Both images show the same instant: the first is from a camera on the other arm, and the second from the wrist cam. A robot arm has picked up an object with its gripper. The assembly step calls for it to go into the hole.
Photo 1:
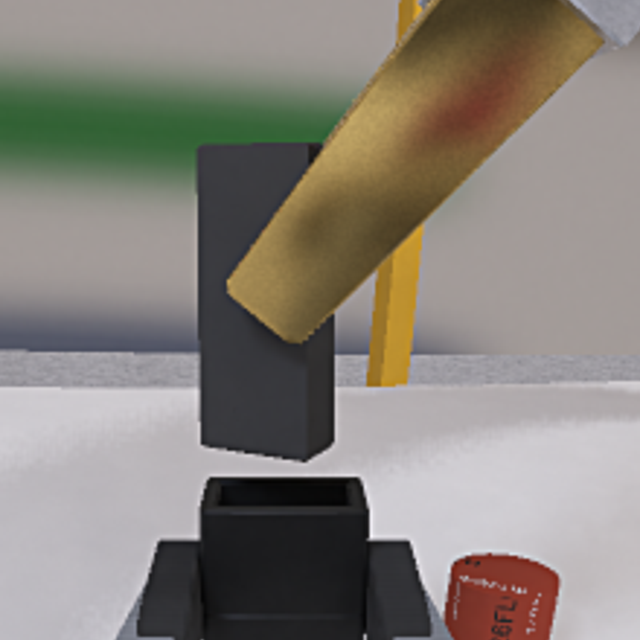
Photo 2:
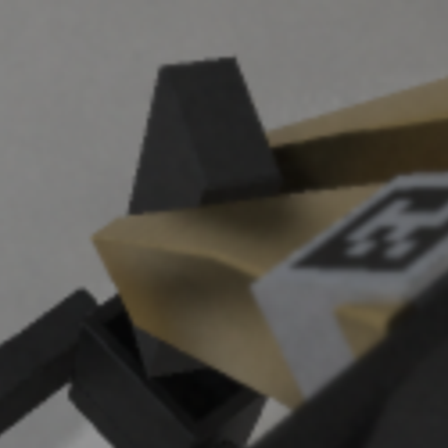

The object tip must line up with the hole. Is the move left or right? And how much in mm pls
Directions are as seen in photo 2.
right, 3 mm
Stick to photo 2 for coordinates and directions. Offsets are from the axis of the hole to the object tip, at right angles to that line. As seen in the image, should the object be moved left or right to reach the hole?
Right
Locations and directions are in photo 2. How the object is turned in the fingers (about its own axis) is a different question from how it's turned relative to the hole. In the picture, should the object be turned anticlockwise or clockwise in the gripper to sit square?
anticlockwise
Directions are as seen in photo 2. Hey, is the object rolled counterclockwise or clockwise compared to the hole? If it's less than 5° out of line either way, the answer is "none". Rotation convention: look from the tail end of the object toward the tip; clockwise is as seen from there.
clockwise
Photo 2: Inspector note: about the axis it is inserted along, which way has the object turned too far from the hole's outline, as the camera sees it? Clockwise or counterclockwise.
clockwise
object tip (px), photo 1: (267, 447)
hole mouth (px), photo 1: (284, 493)
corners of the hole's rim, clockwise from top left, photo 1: (222, 481), (346, 481), (350, 505), (217, 505)
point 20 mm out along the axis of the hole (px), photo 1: (284, 359)
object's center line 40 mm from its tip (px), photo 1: (266, 163)
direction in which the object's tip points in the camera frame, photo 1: [0.00, 0.99, 0.14]
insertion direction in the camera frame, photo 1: [0.00, 0.99, 0.14]
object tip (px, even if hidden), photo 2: (162, 317)
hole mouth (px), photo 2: (178, 348)
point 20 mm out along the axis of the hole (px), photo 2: (203, 272)
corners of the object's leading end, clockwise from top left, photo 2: (119, 271), (173, 263), (207, 365), (149, 375)
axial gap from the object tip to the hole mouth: 8 mm
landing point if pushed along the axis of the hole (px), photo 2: (154, 345)
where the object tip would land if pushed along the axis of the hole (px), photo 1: (267, 498)
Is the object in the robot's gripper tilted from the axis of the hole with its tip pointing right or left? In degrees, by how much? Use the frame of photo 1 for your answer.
0°
